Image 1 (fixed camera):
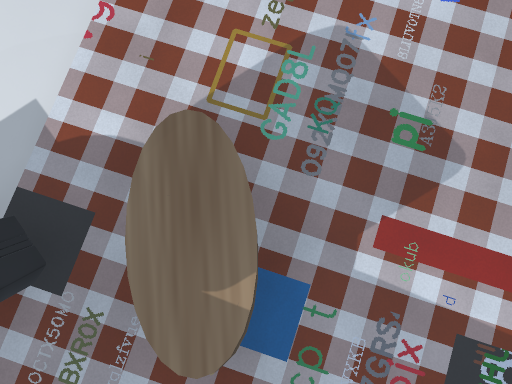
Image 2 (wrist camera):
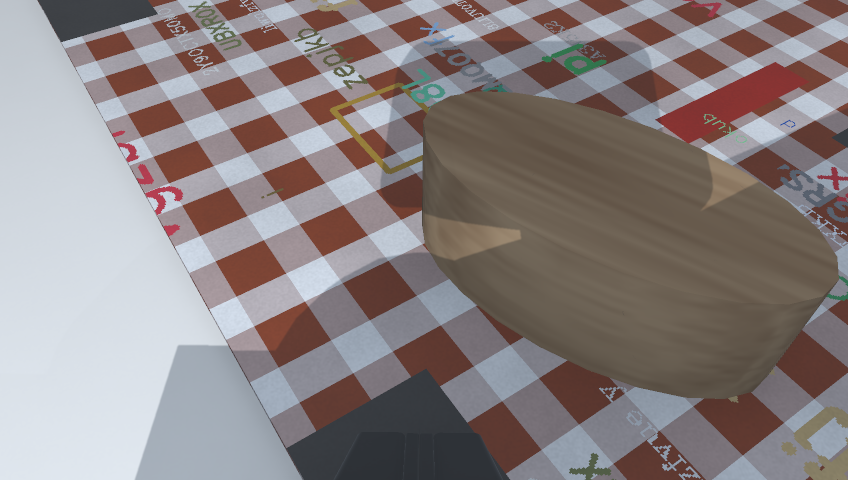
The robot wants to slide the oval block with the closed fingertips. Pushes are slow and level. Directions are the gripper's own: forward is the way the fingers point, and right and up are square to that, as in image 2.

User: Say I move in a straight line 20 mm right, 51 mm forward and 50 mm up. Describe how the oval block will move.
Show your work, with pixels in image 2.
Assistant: The push goes from (418, 474) to (500, 202).
In image 2, it goes mostly up.
The center of mass is at (595, 237). Projected to the push's height, it's at (589, 258).
The push's line passes left of the center of mass.
Pushing up, left of the center of mass, turns it clockwise.
Answer: It slides, and turns clockwise by about 40° (seen from above).

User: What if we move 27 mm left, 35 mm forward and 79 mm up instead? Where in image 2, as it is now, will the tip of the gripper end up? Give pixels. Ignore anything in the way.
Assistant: (305, 76)
